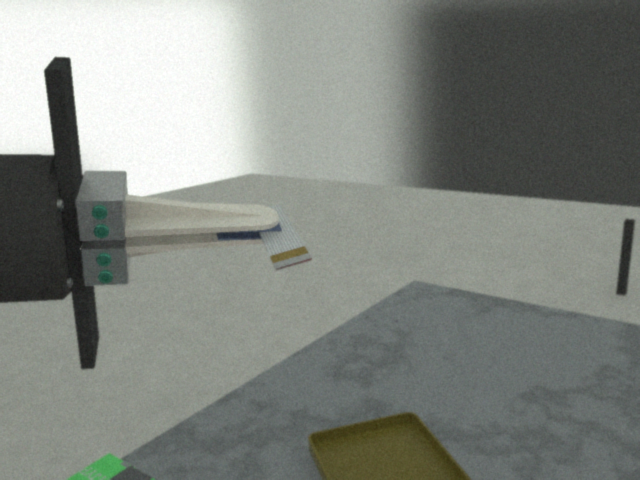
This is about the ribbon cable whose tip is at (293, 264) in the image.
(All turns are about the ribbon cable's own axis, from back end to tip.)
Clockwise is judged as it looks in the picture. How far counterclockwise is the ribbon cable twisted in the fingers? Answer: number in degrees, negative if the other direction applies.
14

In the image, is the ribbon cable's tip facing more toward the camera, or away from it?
Toward

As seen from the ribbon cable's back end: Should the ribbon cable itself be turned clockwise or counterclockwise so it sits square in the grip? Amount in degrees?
Counterclockwise, 14°
